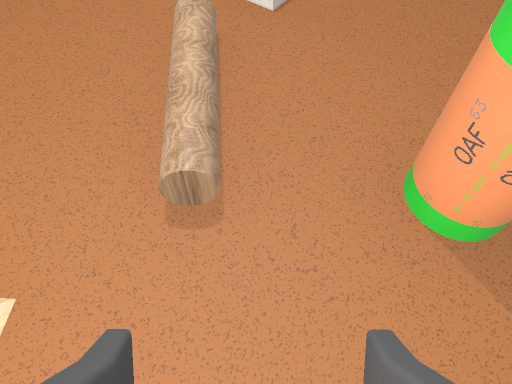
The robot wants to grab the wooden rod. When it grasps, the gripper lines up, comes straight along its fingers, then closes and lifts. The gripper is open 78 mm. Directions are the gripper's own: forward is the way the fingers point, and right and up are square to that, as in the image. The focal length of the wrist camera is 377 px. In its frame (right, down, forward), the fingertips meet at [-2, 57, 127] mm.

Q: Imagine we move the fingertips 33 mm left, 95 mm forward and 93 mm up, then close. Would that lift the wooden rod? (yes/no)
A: no

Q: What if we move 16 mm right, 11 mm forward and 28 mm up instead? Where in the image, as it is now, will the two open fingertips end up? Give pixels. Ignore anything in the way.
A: [183, 270] and [404, 271]

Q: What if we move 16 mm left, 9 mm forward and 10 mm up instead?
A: [95, 318] and [315, 318]

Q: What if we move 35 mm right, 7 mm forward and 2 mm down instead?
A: [238, 352] and [455, 352]

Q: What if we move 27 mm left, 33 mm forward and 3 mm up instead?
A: [91, 305] and [277, 306]
